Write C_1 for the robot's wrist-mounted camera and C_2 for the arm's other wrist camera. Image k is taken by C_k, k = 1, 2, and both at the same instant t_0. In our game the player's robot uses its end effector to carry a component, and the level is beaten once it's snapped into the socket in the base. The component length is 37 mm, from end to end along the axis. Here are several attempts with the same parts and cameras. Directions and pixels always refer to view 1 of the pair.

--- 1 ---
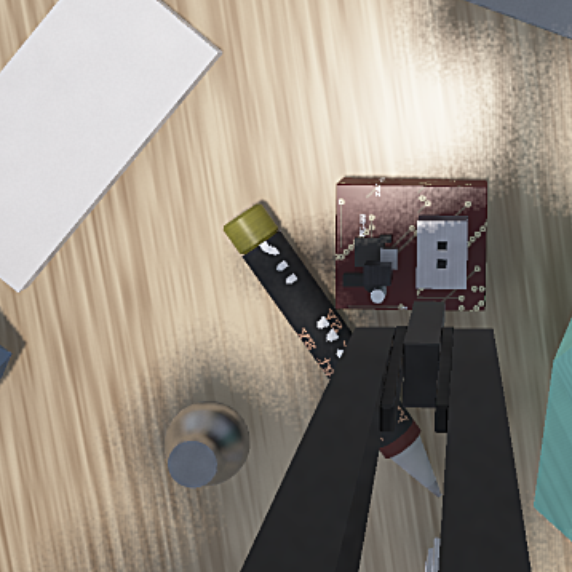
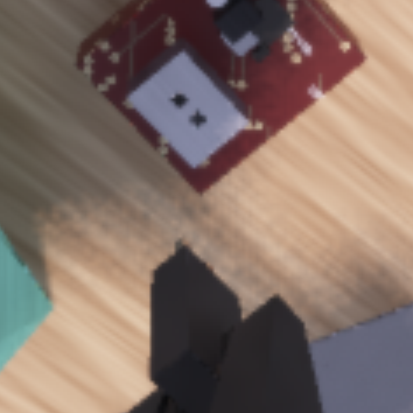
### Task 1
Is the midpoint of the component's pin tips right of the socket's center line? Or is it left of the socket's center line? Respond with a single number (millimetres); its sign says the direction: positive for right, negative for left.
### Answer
-0.1
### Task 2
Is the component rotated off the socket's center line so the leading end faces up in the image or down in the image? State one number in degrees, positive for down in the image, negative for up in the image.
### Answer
0
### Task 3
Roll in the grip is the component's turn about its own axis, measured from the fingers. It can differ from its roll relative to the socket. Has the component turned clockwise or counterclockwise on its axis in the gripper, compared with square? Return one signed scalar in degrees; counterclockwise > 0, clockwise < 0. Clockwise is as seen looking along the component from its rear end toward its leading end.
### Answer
0
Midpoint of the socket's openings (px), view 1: [441, 255]
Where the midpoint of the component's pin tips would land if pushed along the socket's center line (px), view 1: [441, 255]
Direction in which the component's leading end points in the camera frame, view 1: [-0.01, -0.09, 1.00]

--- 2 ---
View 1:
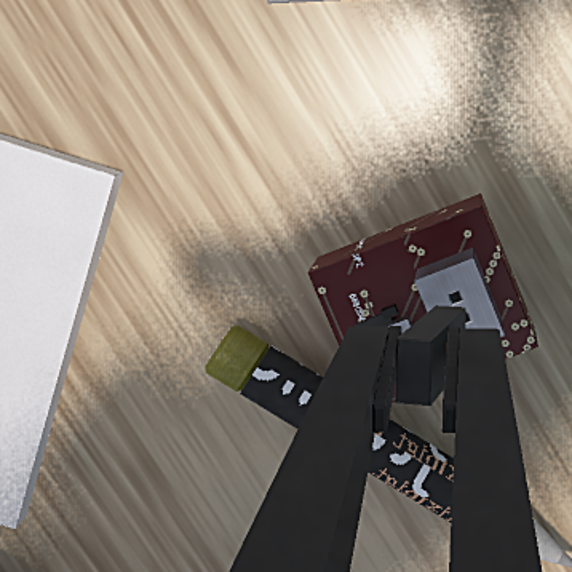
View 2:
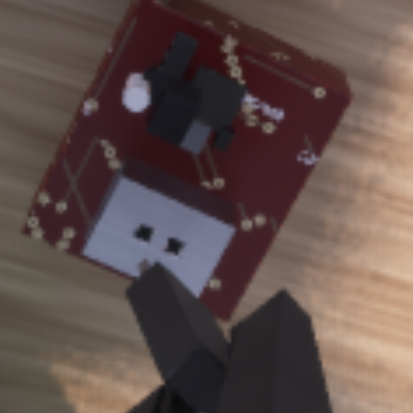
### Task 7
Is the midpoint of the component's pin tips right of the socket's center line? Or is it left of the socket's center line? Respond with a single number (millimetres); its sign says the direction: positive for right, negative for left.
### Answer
0.2
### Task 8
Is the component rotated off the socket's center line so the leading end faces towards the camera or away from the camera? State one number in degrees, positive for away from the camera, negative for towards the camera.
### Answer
5
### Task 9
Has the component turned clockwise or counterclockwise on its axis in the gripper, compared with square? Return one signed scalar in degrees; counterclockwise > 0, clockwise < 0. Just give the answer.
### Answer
-1
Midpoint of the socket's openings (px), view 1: [459, 308]
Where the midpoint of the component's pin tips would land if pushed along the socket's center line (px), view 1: [460, 307]
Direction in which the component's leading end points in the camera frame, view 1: [0.19, -0.03, 0.98]

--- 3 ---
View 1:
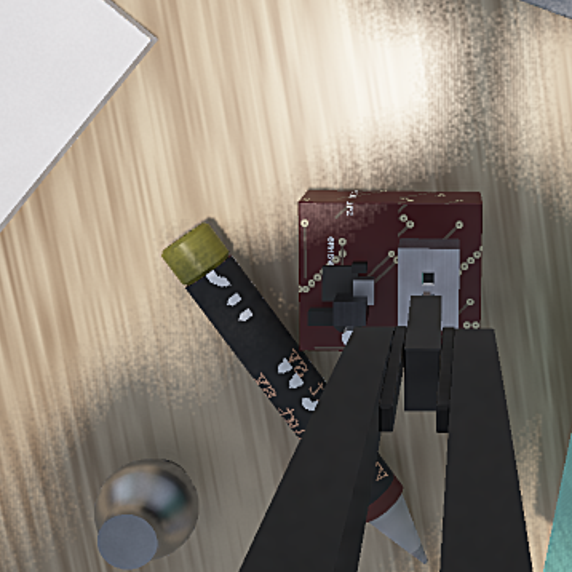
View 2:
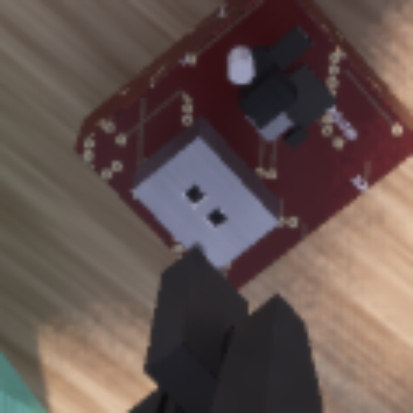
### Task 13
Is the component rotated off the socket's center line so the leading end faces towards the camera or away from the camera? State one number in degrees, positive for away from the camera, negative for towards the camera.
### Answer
-2
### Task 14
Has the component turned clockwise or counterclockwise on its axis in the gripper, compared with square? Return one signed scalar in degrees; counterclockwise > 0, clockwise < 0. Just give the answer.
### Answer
0
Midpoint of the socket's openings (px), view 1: [428, 289]
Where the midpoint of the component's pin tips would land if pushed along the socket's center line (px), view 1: [428, 284]
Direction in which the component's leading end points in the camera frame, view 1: [-0.04, -0.17, 0.99]

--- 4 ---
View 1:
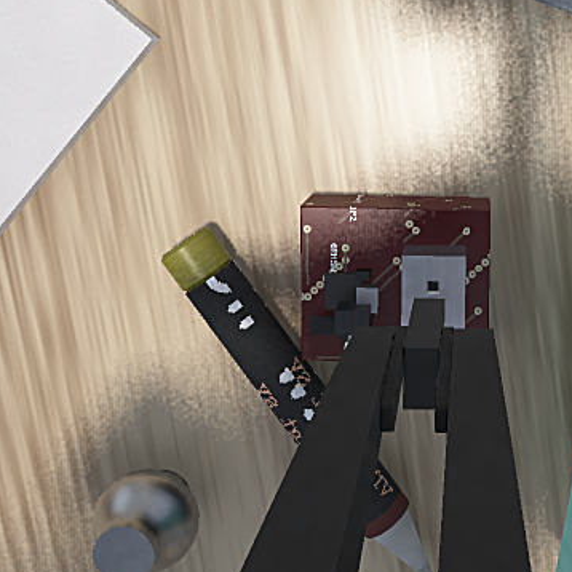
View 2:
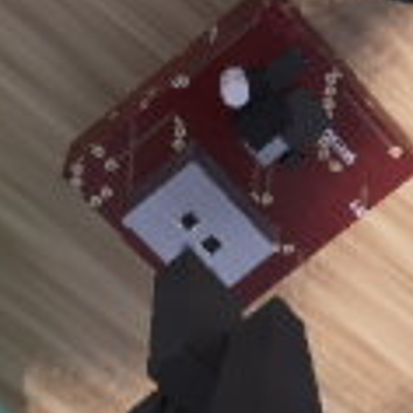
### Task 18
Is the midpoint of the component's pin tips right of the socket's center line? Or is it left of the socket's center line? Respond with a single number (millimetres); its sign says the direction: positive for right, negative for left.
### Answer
0.0
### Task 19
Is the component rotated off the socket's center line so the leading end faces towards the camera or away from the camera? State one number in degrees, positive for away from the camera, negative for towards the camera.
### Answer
0
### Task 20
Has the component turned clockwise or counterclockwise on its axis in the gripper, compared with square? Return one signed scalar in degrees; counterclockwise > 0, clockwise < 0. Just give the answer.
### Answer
0
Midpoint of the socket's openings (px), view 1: [433, 298]
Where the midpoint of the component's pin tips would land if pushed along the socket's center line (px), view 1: [433, 298]
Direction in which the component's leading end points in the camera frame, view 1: [-0.01, -0.13, 0.99]
